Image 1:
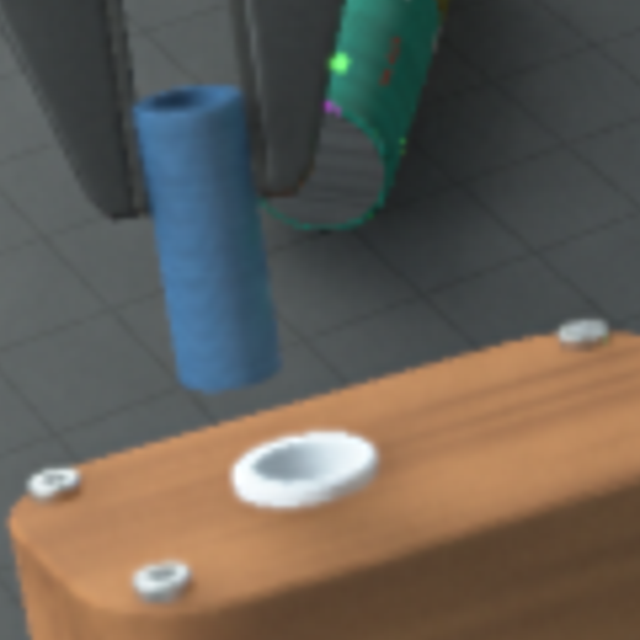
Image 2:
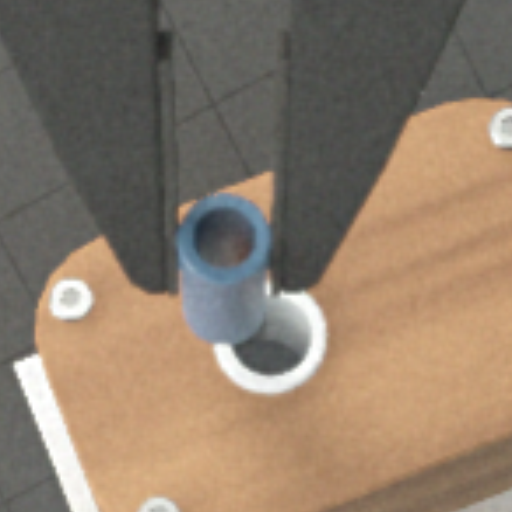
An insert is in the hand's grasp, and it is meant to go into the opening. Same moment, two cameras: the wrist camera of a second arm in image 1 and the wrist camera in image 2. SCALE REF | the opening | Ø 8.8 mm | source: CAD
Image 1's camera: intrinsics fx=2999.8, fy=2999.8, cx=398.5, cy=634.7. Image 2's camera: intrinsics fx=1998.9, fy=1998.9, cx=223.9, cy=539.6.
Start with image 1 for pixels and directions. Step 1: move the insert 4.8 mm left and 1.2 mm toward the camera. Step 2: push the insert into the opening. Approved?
No. That move goes the wrong way. Shift the insert 4.8 mm right and 1.2 mm toward the camera. Then slide it straight in.
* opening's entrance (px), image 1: [304, 460]
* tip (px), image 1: [231, 371]
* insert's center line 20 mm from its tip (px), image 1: [192, 131]
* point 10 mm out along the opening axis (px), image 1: [287, 344]
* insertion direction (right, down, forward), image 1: [0.13, 0.90, 0.42]
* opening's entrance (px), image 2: [270, 335]
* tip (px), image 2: [224, 305]
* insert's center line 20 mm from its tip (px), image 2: [224, 246]
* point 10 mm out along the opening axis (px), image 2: [273, 309]
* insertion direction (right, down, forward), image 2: [0.00, 0.15, 0.99]
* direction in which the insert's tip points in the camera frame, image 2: [0.00, 0.15, 0.99]
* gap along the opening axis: 8.0 mm
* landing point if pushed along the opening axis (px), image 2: [224, 325]
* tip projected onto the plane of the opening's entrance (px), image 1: [246, 463]
